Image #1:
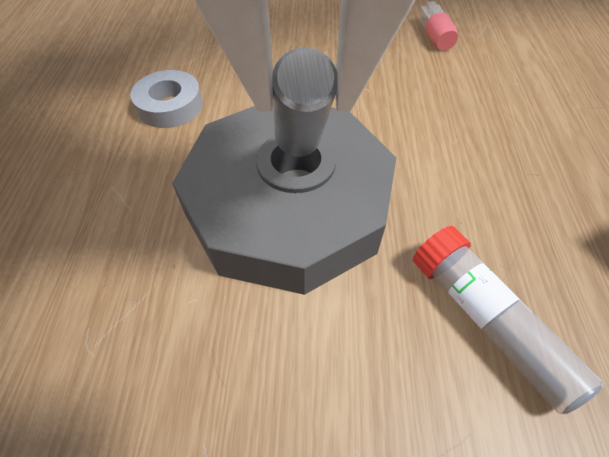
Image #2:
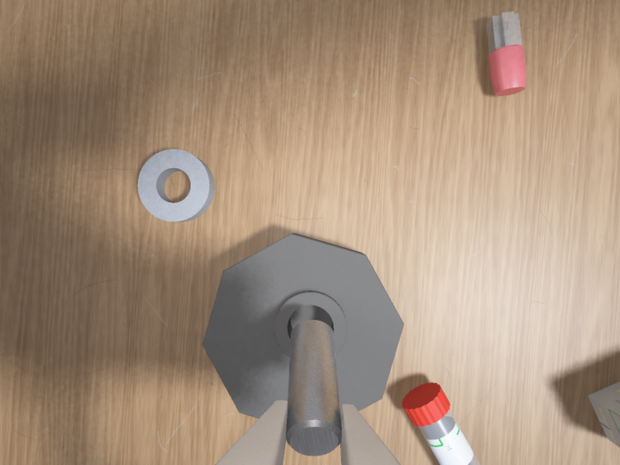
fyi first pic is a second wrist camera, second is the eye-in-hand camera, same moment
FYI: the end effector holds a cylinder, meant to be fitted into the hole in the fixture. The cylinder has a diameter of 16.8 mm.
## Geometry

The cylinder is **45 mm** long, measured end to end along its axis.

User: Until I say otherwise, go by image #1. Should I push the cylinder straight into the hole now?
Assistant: No. Swing the cylinder's tail end 3° left and 29° farther from the camera, pivoting on its tip. Move the cylinder 0.9 mm left. Then slide it straight in.

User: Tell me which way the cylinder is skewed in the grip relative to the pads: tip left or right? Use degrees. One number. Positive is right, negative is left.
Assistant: -3

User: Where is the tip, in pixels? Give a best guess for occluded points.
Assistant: (298, 134)

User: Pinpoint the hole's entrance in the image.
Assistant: (296, 157)

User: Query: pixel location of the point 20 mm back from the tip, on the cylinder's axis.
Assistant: (300, 114)

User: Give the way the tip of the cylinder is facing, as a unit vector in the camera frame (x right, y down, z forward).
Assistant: [-0.06, 0.09, 0.99]

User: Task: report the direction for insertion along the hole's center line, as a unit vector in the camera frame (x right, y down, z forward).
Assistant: [0.00, 0.56, 0.83]

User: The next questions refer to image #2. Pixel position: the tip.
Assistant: (312, 333)

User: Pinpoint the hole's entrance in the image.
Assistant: (310, 328)

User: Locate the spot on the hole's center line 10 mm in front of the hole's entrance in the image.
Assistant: (309, 334)

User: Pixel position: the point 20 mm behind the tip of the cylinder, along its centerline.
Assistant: (312, 374)

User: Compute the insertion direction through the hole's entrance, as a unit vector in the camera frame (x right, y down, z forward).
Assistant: [0.03, -0.01, 1.00]

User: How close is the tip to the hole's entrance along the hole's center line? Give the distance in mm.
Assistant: 11.0 mm

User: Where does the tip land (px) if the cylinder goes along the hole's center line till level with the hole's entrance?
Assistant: (312, 327)

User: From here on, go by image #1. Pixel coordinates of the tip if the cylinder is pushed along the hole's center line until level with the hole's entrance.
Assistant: (298, 156)
